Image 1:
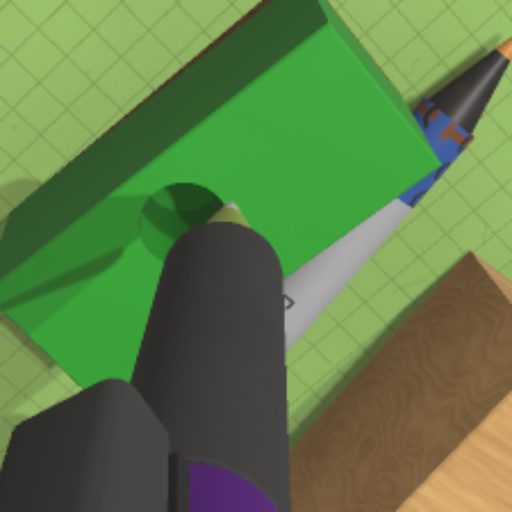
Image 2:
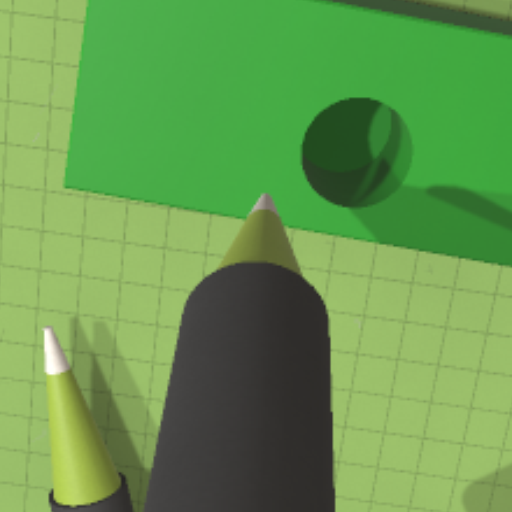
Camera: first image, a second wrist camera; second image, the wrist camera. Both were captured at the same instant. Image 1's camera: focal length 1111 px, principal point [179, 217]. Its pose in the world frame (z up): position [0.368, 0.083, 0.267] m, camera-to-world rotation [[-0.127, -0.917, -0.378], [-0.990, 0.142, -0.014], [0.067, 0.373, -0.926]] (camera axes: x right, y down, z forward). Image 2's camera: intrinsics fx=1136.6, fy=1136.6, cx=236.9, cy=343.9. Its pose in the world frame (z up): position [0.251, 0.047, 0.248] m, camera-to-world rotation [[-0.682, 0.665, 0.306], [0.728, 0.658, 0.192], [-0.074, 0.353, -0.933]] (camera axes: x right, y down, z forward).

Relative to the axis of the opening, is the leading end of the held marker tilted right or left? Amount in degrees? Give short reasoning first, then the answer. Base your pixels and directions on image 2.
Leading end at [265, 199]
50 mm back along its center line: [252, 363]
If it were straight, that would be at [277, 304]
The difference has a component of 24.7 px left
At about 8.35 px/mm, that's 24.7 / 8.35 = 3.0 mm
Its tail end leans asin(3.0 / 50) = 3° that way, so its leading end points right
=> 3 degrees right
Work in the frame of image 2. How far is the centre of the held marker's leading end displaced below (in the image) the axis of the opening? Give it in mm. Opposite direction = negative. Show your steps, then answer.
Leading end at [265, 199], opening at [356, 153]
Gap along the axis ≈ 22.5 mm
Pushed straight in, it lands at [262, 167]
Its miss has a component of 13.7 px down in the image
Scale that way ≈ 5.59 px/mm
Offset = 13.7 / 5.59 = 2.5 mm
=> 2.5
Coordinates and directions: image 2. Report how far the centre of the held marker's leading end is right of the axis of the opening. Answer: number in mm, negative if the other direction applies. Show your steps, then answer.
Leading end at [265, 199], opening at [356, 153]
Gap along the axis ≈ 22.5 mm
Pushed straight in, it lands at [262, 167]
Its miss has a component of 94.2 px left
Scale that way ≈ 5.64 px/mm
Offset = 94.2 / 5.64 = 16.7 mm
=> -16.7
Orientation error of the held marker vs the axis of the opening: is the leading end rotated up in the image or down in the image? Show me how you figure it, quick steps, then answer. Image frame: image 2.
Leading end at [265, 199]
50 mm back along its center line: [252, 363]
If it were straight, that would be at [277, 304]
The difference has a component of 61.3 px down in the image
At about 7.79 px/mm, that's 61.3 / 7.79 = 7.9 mm
Its tail end leans asin(7.9 / 50) = 9° that way, so its leading end points up in the image
=> Up
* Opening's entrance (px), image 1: [184, 225]
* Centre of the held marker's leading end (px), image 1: [231, 206]
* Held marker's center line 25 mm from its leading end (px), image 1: [226, 247]
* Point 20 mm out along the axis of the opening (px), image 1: [184, 268]
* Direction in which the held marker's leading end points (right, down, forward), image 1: [0.08, -0.28, 0.96]
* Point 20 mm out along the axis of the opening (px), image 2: [369, 180]
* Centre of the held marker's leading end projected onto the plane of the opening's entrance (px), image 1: [225, 162]
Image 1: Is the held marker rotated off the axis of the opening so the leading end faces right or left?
Right
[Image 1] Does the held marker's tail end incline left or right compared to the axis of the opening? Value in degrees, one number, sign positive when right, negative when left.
-4
